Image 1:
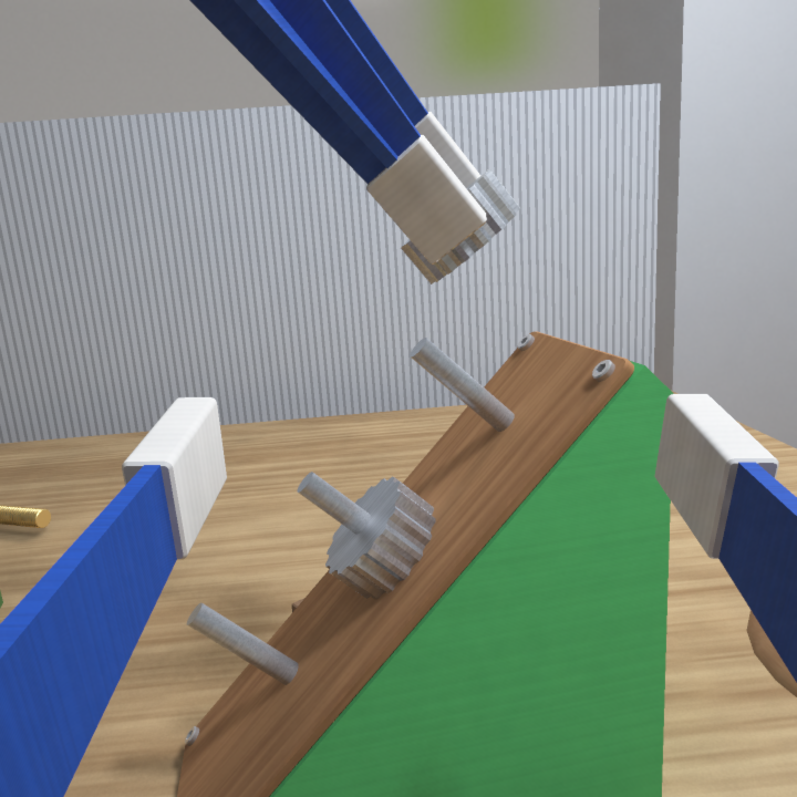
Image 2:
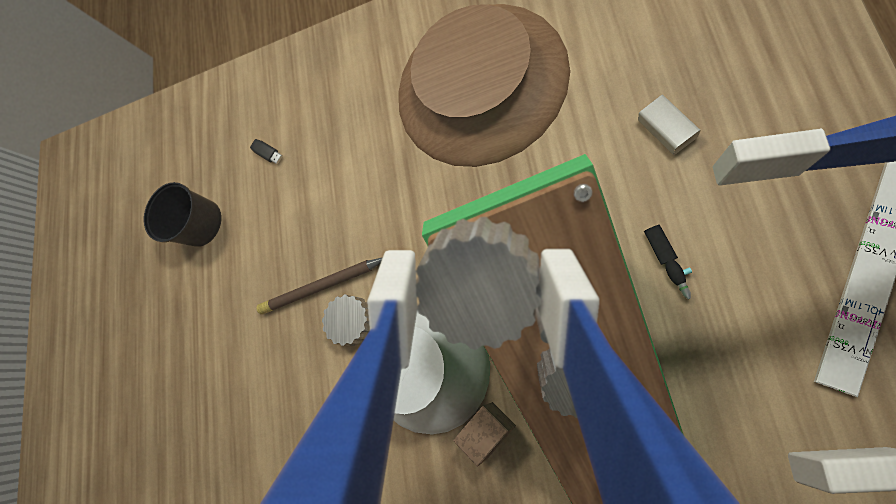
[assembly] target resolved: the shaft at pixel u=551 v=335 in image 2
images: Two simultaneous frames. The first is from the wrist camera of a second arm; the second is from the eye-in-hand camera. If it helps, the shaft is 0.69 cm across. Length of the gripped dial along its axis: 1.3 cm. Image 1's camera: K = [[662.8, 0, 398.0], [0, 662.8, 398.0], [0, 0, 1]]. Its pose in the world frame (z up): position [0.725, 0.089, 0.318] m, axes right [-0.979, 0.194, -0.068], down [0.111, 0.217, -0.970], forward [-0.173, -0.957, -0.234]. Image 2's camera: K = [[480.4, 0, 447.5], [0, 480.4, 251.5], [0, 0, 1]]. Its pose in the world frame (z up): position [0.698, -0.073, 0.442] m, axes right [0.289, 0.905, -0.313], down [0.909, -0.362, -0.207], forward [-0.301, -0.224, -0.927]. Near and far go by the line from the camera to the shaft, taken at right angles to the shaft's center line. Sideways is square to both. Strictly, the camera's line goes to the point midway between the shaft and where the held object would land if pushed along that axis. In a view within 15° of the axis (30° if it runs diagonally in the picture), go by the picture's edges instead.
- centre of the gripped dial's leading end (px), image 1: (474, 246)
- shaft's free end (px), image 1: (418, 347)
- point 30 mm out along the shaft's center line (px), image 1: (334, 275)
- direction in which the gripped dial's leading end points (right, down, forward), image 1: [0.65, 0.73, 0.19]
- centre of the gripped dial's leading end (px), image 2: (481, 272)
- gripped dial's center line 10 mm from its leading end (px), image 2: (477, 289)
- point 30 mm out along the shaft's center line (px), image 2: (571, 410)
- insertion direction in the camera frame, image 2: [0.02, -0.50, 0.87]
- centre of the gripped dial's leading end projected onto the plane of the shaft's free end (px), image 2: (480, 265)
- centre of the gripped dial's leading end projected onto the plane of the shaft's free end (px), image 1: (483, 255)
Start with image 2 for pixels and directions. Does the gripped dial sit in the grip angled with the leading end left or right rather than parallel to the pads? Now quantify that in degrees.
right, 9°
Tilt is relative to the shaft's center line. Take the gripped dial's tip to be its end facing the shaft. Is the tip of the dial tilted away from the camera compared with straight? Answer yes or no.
yes
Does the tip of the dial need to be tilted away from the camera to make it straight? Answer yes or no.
no
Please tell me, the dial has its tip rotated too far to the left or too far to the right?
Too far to the right.
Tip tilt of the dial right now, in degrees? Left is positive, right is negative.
-7°
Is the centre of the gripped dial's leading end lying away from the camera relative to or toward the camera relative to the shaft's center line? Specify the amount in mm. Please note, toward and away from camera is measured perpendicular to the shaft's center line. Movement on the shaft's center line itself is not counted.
toward, 30 mm
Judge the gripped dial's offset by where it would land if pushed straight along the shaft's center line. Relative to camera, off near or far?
Near
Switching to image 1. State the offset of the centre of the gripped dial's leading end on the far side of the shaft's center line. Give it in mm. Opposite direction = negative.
14
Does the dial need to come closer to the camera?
Yes.
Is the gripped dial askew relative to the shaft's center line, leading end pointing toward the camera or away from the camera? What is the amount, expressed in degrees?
toward, 7°
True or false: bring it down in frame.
True
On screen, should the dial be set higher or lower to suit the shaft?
lower
